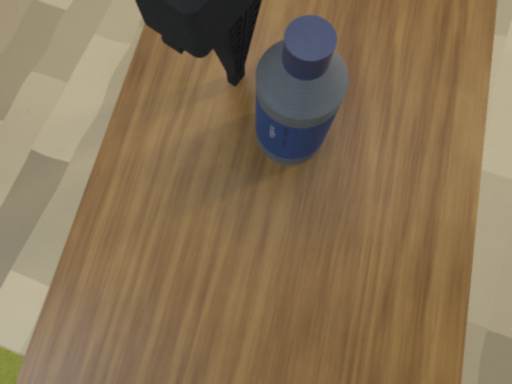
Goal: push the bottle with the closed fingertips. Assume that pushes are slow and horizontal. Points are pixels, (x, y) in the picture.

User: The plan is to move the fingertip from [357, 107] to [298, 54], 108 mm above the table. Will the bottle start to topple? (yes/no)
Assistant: yes
